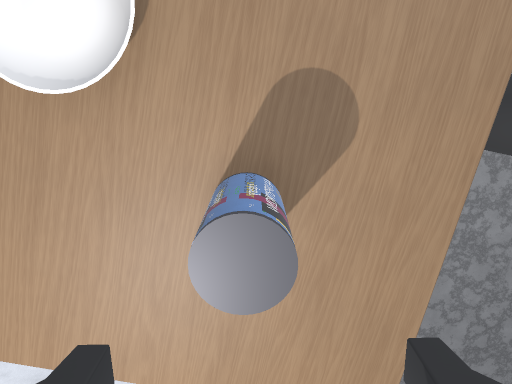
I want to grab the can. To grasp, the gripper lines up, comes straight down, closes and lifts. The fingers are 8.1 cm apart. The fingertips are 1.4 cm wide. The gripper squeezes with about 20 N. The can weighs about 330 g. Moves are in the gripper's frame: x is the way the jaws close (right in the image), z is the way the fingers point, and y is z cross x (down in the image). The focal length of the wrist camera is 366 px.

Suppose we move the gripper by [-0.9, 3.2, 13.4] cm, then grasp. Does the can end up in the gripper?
Yes.
